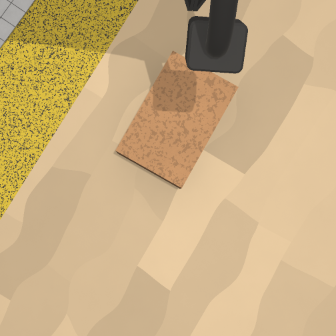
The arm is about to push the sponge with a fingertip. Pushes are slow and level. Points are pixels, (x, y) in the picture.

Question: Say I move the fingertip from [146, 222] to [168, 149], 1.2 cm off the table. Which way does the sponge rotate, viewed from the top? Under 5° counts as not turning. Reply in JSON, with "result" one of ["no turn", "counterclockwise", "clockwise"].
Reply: {"result": "no turn"}
